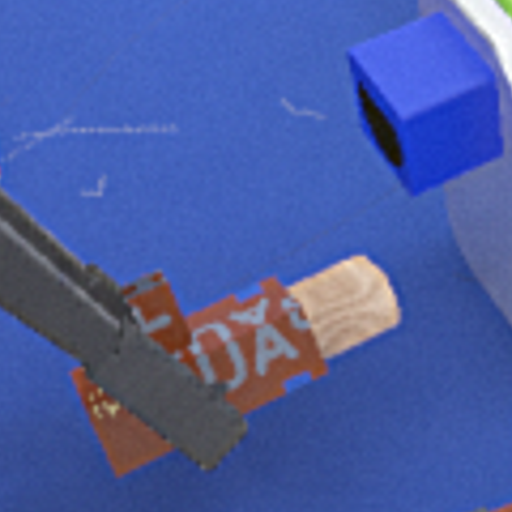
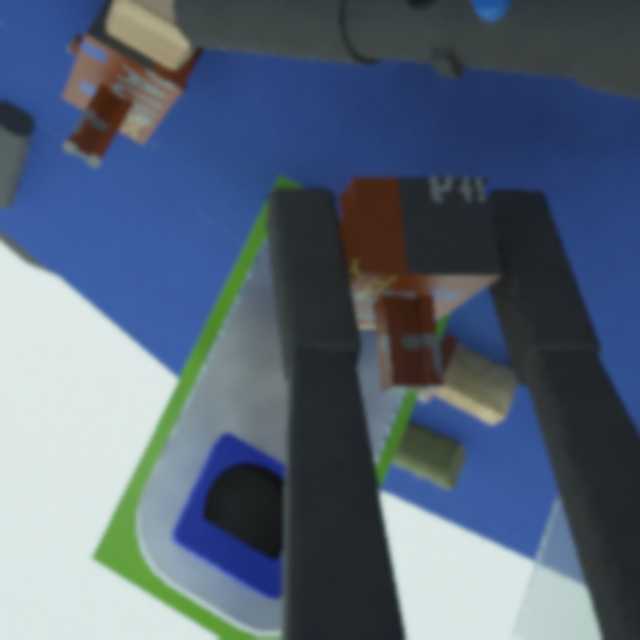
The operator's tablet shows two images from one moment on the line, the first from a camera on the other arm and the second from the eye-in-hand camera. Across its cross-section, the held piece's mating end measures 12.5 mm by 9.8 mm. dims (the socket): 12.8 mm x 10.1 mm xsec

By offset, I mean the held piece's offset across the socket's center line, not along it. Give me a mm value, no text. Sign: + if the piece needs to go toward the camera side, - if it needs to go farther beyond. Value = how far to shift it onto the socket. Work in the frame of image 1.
24
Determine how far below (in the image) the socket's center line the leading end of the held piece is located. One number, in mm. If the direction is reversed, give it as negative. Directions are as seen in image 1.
20
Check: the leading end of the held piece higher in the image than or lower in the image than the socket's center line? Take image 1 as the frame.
lower
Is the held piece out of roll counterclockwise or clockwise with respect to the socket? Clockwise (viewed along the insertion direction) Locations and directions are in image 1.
counterclockwise
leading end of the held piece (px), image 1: (380, 284)
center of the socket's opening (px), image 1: (380, 124)
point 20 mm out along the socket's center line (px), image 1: (238, 186)
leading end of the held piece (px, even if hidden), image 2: (348, 302)
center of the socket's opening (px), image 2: (250, 513)
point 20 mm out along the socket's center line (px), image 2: (268, 509)
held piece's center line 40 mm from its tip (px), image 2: (418, 232)
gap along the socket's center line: 4 mm
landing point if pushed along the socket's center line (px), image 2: (343, 308)
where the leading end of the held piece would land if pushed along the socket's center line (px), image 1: (405, 271)
